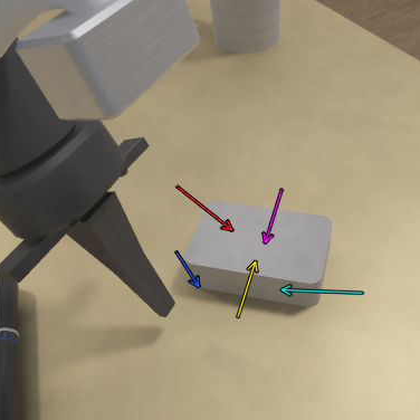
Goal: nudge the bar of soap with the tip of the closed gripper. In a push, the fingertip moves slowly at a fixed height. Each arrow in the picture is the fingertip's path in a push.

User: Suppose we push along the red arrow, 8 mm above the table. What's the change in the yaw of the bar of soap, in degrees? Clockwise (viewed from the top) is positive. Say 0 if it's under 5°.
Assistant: 0
